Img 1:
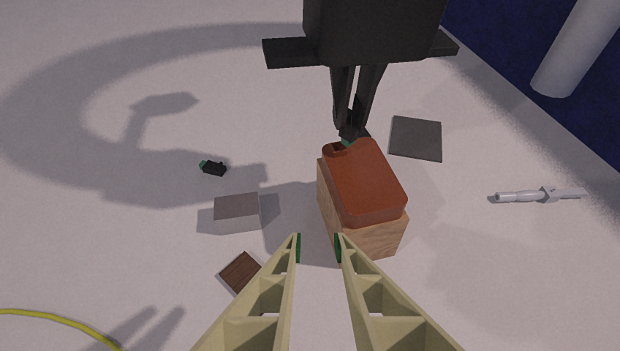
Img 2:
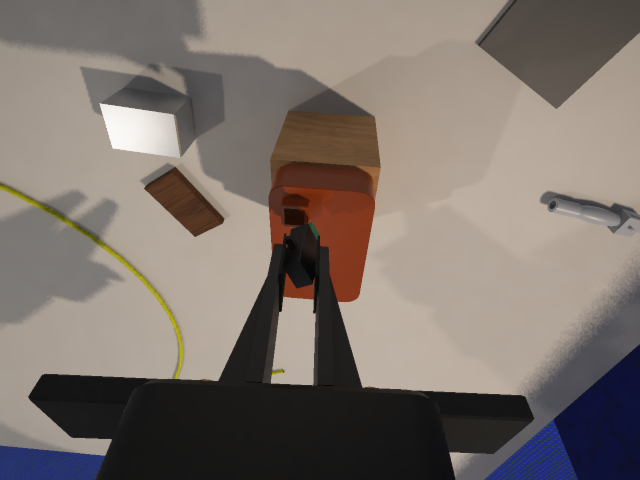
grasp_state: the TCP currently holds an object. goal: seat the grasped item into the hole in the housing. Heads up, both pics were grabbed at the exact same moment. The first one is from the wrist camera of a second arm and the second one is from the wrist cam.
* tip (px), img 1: x=348, y=143
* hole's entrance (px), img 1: x=338, y=146
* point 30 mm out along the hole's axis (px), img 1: x=341, y=115
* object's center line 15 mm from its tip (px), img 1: x=348, y=126
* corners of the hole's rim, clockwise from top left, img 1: x=331, y=143, x=342, y=141, x=345, y=149, x=334, y=151
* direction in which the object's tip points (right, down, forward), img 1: [0.07, 0.72, 0.69]
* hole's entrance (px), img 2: x=294, y=217
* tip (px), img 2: x=308, y=231
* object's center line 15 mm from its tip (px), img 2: x=303, y=253
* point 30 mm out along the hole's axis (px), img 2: x=283, y=269
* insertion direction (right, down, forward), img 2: [0.07, -0.65, 0.76]
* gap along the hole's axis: 4.6 mm
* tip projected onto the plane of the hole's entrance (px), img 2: x=309, y=224
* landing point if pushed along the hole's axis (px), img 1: x=347, y=147
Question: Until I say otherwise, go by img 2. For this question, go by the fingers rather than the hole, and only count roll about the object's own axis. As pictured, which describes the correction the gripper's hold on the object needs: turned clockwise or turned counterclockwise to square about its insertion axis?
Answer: It needs to be turned clockwise.
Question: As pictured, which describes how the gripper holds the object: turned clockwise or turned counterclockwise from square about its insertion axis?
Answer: It's held turned counterclockwise from square.
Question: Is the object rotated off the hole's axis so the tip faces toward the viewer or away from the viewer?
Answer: away
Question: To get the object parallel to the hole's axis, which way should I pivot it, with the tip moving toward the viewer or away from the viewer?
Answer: toward
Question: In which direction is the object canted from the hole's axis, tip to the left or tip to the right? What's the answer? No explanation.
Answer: right
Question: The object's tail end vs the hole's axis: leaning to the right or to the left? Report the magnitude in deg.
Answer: 2.6° left
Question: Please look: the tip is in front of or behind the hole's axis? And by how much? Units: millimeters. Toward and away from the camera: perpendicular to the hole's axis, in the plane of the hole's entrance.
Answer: 2.2 mm behind
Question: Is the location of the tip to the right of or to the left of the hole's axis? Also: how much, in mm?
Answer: 6.6 mm right
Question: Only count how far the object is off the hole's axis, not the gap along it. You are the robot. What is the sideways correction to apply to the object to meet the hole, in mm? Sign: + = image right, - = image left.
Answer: -6.6 mm
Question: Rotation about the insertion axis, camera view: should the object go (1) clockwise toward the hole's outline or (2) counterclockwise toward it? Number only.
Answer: 1
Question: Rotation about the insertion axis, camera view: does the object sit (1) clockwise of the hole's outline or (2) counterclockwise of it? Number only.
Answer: 2
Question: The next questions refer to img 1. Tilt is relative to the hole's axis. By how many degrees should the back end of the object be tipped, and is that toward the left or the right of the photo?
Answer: 3.9°, toward the right.
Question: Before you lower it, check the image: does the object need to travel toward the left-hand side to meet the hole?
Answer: Yes
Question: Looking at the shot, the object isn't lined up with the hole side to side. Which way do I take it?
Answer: Left
